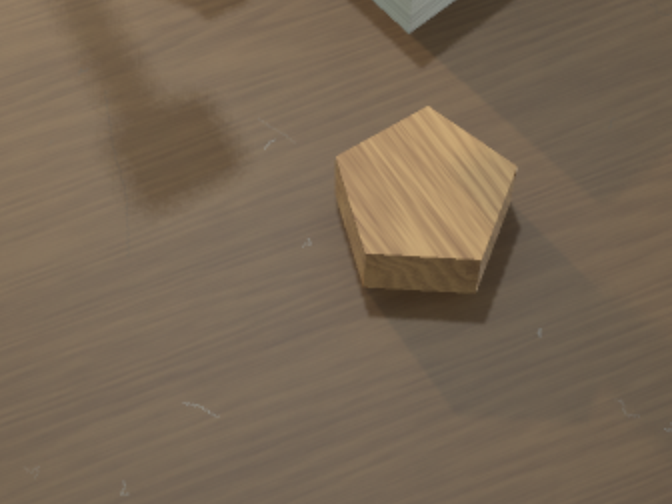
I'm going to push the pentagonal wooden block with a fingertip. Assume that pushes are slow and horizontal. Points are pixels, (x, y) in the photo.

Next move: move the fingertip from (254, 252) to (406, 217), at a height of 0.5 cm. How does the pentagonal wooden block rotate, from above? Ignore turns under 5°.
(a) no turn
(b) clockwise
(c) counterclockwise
a
